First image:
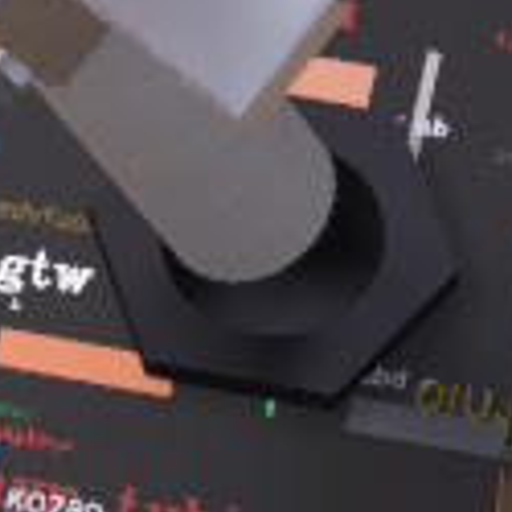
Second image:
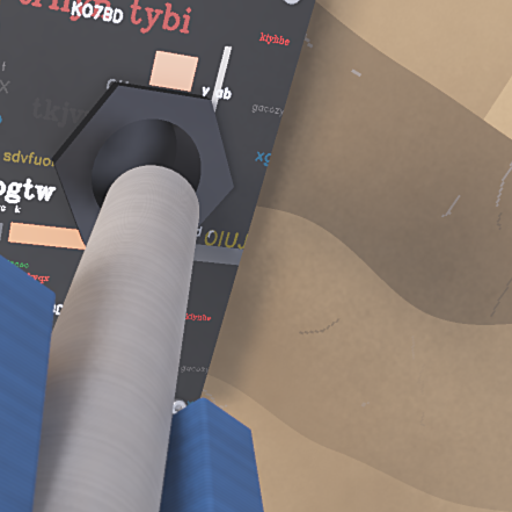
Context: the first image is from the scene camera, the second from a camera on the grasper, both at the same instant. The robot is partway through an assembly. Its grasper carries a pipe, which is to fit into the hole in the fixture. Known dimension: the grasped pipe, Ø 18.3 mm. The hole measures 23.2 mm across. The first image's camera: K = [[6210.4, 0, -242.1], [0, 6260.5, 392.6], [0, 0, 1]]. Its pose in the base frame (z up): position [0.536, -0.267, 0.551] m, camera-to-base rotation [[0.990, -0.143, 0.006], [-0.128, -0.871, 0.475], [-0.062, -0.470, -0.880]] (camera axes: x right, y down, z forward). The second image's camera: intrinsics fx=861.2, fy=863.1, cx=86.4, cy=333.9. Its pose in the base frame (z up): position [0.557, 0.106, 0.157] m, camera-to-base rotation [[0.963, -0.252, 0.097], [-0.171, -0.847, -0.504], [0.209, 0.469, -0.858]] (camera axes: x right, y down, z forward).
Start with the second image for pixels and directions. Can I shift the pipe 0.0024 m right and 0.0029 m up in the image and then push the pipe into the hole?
Not yet. Swing the pipe's back end 21° right, pivoting on its tip. Then make that move, and guide it straight in.
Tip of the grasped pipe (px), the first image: (249,199)
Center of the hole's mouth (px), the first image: (272,235)
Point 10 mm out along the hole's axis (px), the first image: (273,186)
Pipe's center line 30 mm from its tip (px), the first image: (137,61)
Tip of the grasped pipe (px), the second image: (151,211)
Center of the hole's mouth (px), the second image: (146,175)
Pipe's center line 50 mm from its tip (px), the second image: (116,343)
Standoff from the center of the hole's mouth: 0.0124 m
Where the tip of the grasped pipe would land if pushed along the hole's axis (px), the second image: (134,190)
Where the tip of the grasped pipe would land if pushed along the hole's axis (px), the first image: (248,260)
